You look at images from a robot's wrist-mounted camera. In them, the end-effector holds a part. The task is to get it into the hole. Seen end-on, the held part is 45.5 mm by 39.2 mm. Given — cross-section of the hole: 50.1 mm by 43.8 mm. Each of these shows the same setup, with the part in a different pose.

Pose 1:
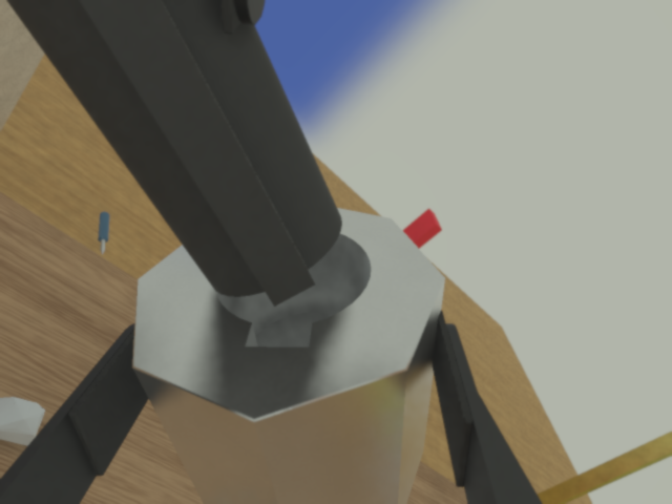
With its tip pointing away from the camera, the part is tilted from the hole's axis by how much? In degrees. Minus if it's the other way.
-5.8
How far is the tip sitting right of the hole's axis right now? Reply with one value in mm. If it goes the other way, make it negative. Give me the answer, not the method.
-4.0
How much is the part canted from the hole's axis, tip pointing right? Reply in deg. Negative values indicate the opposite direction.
+18.0
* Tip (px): (275, 245)
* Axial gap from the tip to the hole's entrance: 8.4 mm

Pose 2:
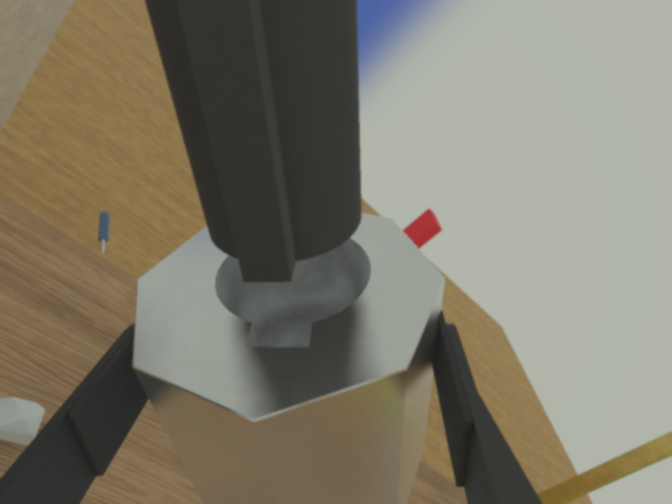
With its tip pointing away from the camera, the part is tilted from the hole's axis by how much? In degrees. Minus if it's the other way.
0.0
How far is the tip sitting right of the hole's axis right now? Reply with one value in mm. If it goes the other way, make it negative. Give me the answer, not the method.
0.0
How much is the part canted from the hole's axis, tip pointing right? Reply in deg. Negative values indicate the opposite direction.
0.0
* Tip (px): (285, 217)
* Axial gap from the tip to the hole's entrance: 17.4 mm

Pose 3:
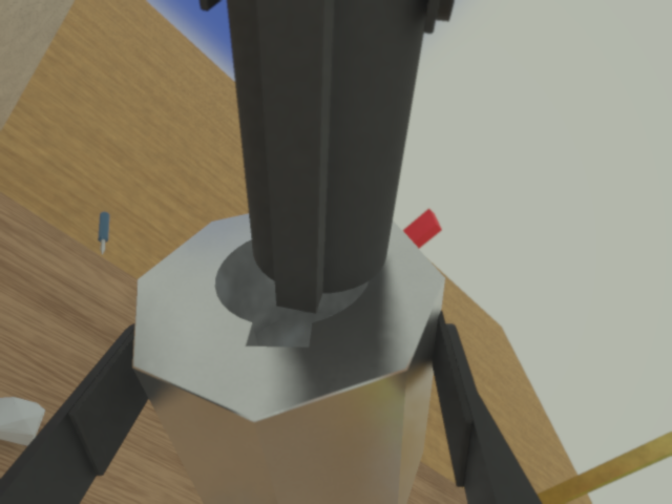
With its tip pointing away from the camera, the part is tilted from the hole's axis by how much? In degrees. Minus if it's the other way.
+5.2
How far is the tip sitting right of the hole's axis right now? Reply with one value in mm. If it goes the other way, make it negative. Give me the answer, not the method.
+8.5
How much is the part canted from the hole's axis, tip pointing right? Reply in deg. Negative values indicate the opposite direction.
-5.2
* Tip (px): (320, 245)
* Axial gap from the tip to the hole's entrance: 2.7 mm

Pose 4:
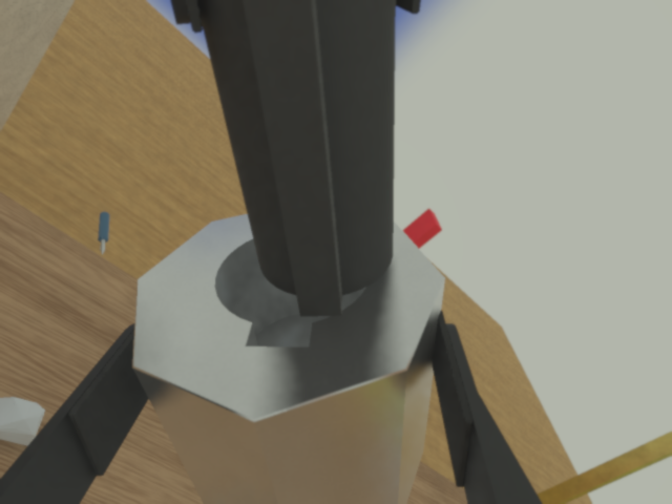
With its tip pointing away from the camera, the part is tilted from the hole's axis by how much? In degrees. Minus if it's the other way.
+1.5
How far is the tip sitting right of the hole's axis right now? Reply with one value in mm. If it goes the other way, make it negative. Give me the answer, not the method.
+9.9
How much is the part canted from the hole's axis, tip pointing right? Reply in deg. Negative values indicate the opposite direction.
+1.3
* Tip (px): (325, 251)
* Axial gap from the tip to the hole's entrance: 1.0 mm
